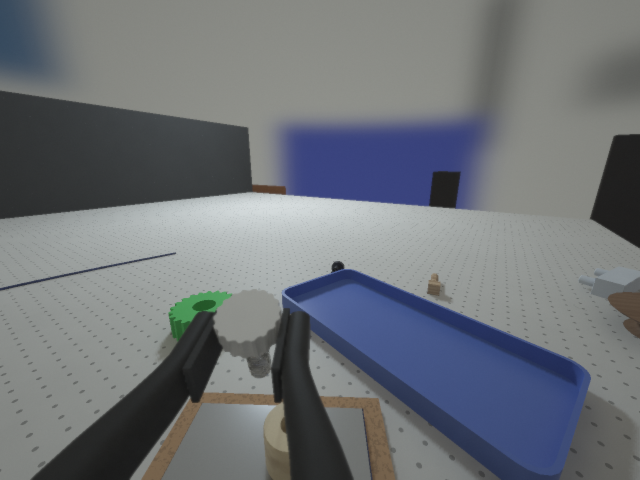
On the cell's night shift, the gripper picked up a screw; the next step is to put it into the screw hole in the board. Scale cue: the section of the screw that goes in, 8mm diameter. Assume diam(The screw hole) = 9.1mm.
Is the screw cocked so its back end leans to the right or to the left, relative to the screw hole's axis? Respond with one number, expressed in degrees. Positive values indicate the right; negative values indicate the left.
-3.5
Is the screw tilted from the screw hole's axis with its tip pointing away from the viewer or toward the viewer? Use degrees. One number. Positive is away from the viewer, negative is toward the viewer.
+19.5
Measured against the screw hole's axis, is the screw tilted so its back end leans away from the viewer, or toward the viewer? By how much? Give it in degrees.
19.5° toward
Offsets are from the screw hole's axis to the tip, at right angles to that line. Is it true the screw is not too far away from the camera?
Yes
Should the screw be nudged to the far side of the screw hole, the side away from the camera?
Yes
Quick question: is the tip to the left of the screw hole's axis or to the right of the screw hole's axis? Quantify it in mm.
10.3 mm left
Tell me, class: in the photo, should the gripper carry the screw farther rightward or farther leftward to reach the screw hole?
It should carry it farther rightward.
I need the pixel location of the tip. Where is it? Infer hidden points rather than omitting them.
[260, 367]
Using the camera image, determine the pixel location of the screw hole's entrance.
[291, 423]
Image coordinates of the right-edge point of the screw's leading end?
[271, 366]
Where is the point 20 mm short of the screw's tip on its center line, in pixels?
[253, 334]
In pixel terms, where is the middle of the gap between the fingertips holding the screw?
[255, 321]
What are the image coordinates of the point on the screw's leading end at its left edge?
[250, 369]
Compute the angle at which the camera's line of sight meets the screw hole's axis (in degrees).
39.2
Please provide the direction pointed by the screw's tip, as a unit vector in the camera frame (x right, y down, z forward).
[-0.01, 0.81, 0.58]
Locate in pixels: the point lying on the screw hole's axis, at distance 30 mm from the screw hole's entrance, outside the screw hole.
[289, 360]
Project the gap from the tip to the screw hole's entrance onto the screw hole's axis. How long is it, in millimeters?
29.4 mm
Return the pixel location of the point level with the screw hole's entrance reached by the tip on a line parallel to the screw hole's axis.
[265, 430]
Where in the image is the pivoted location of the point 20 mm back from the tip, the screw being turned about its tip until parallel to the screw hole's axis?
[257, 319]
